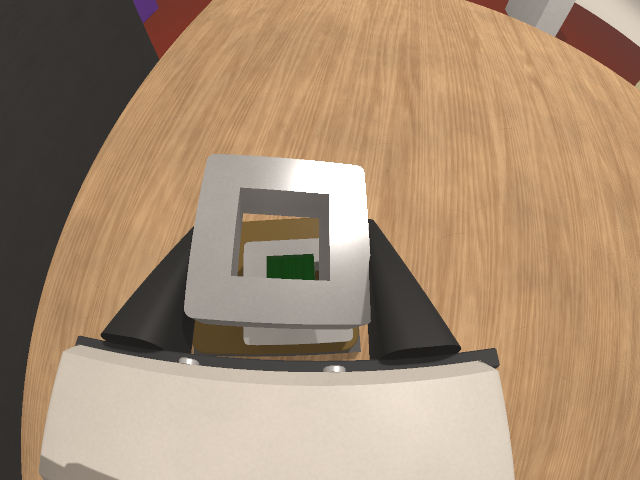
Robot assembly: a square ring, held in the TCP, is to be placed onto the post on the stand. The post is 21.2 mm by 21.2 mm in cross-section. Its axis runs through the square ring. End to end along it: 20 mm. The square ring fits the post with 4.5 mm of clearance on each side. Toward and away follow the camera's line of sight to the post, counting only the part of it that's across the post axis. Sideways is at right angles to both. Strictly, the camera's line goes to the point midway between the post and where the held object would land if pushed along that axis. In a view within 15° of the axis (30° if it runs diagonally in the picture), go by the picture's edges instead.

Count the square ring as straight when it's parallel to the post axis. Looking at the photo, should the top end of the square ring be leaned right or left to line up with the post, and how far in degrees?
Left, 10°
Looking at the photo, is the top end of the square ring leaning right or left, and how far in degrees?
Right, 10°
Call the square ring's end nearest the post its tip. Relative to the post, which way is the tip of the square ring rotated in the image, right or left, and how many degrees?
Left, 10 degrees
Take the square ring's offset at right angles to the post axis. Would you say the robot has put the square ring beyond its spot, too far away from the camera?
Yes
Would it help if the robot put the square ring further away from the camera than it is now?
No
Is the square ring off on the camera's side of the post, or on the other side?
the other side
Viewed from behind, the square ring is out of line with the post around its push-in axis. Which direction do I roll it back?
Counterclockwise
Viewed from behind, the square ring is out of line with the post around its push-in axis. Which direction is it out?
Clockwise
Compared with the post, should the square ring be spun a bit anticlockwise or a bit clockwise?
anticlockwise
